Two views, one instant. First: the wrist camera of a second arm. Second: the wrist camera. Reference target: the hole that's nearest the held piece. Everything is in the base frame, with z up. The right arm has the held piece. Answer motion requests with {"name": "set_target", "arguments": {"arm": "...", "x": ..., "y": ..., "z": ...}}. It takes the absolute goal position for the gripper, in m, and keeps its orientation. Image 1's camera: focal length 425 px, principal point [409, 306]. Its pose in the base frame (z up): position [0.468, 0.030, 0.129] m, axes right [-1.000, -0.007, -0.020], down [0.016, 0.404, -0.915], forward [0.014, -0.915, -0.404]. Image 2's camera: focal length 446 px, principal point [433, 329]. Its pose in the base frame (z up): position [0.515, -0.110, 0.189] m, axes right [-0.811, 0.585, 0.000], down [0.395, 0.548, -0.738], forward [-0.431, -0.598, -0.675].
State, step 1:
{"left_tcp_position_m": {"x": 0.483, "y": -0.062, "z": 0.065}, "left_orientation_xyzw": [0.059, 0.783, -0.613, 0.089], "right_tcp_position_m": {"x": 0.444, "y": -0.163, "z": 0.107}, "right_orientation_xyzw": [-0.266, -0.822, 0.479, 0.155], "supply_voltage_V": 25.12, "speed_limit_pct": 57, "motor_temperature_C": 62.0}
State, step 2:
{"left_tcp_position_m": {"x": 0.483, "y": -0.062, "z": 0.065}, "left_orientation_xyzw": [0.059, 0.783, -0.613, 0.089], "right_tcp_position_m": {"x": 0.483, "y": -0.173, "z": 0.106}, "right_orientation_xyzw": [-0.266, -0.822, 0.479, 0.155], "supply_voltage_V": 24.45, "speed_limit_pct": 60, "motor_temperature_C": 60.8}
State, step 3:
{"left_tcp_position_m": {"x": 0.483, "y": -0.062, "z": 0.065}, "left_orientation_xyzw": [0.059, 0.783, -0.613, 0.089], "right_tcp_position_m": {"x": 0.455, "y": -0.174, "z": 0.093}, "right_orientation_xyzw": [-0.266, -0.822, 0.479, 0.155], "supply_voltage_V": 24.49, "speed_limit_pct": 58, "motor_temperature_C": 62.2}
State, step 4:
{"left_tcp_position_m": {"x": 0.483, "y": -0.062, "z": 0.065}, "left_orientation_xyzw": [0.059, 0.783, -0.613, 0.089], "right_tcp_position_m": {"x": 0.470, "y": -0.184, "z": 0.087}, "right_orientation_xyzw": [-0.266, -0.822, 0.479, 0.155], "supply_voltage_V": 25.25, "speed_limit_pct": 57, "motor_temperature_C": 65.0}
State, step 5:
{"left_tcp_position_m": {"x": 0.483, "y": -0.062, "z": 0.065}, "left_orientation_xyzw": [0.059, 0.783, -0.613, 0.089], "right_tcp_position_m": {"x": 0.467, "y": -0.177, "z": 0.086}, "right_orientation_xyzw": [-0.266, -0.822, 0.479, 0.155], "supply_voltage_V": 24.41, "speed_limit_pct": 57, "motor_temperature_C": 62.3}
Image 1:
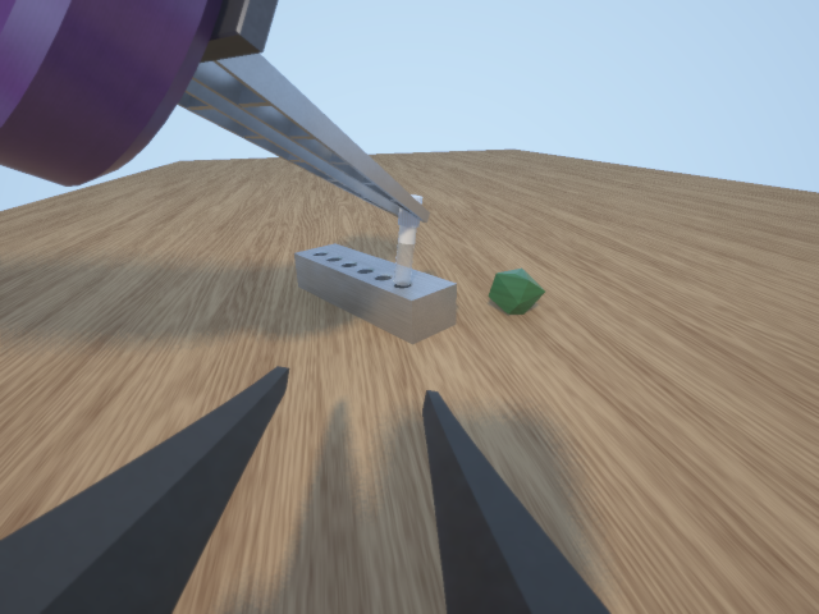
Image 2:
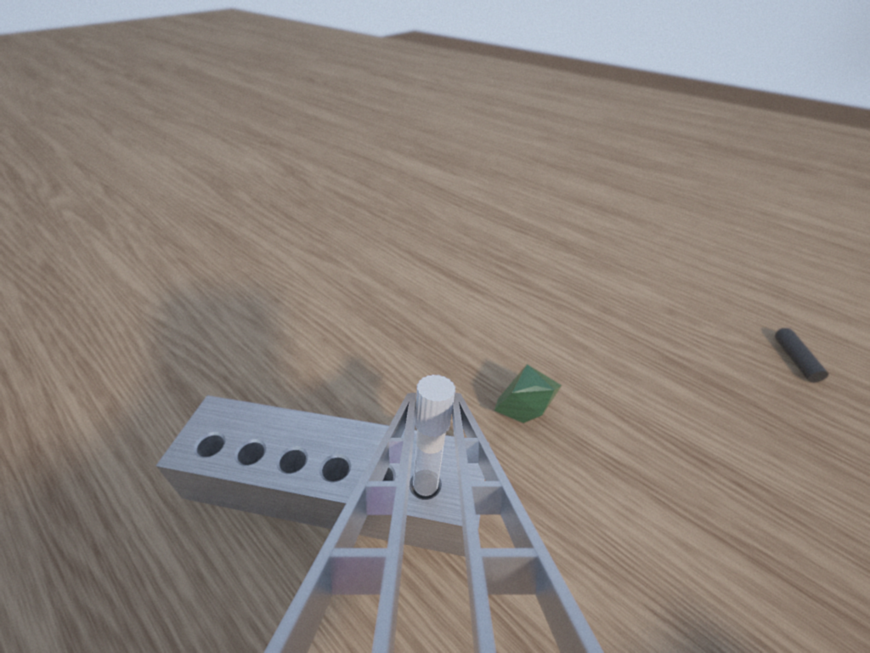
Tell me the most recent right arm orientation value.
[-0.266, -0.822, 0.479, 0.155]
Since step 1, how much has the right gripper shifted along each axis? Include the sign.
{"x": 0.023, "y": -0.014, "z": -0.021}
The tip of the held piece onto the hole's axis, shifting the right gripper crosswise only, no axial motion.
{"name": "set_target", "arguments": {"arm": "right", "x": 0.467, "y": -0.178, "z": 0.086}}
